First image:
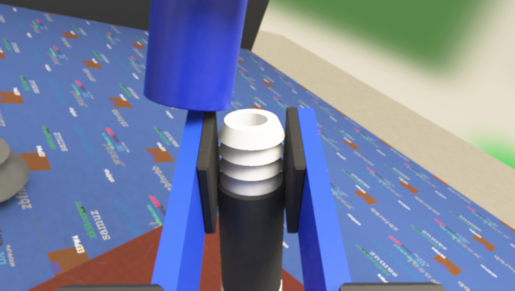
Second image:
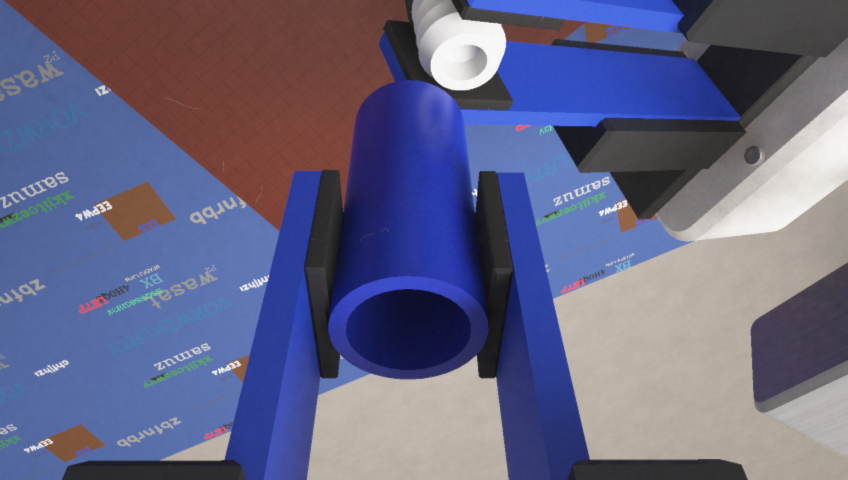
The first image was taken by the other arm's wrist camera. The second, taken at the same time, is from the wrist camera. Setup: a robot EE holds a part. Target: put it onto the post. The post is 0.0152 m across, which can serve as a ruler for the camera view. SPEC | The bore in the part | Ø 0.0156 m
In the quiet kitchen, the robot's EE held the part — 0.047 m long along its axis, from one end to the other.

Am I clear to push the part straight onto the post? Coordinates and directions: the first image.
Not yet. Swing the part's tail end 11° left and 9° to the near side, pivoting on its leading end. Move the part 0.0141 m right and 0.0064 m to the near side. Then slide it straight on.
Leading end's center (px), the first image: (187, 100)
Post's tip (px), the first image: (251, 119)
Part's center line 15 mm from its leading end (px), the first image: (196, 33)
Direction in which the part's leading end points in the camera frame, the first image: [-0.17, 0.94, 0.29]
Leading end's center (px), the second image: (409, 129)
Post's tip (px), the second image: (465, 63)
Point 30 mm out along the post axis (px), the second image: (497, 200)
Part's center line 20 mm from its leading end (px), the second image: (409, 197)
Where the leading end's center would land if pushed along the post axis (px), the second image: (408, 119)
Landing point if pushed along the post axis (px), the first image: (188, 110)
